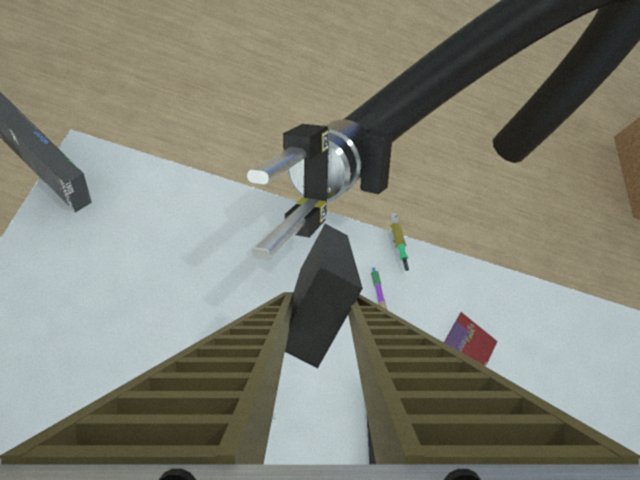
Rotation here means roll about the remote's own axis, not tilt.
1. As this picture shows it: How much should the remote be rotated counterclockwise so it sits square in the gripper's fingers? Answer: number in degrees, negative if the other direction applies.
+28
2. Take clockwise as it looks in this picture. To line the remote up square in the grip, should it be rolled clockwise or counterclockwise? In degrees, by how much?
Counterclockwise, 28°
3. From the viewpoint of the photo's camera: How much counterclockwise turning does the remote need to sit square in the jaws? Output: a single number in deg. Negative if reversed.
+28
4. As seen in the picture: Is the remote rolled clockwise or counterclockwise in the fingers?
Clockwise
